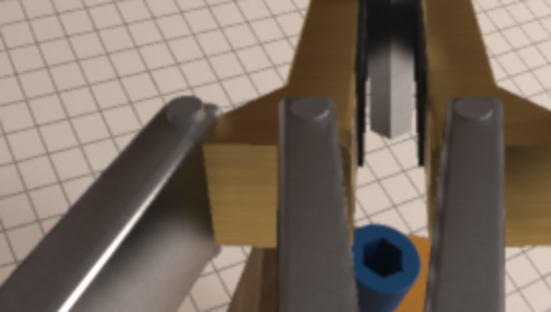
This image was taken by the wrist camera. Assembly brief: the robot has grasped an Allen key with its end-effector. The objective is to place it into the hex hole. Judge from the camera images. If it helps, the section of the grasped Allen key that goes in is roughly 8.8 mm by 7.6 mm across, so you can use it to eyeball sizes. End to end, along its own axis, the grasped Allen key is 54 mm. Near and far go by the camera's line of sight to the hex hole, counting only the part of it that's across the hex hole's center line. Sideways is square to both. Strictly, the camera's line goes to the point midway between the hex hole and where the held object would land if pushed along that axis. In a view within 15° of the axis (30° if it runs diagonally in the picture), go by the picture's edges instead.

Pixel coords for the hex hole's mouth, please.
x=382, y=257
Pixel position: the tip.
x=390, y=122
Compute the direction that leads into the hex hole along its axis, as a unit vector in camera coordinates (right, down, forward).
[-0.30, 0.71, 0.64]
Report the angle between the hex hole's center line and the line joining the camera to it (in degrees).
34
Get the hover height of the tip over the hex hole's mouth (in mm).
21.7
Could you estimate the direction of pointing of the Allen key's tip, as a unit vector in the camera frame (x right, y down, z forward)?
[0.00, 0.74, 0.68]
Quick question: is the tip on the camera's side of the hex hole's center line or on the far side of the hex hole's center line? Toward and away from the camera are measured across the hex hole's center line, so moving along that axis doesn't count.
far side
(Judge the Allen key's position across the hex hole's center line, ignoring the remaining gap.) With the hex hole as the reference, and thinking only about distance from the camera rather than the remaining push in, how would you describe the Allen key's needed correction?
Closer to the camera
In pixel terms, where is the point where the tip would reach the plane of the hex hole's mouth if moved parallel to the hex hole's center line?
x=357, y=186
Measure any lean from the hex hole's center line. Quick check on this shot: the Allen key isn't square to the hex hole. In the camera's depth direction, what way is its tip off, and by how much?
Away from the camera, 8°
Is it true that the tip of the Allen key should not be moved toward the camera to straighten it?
No
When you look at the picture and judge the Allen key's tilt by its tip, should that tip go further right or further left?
The tip should go further left.
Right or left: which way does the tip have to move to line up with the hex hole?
right
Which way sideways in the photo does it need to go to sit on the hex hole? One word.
right
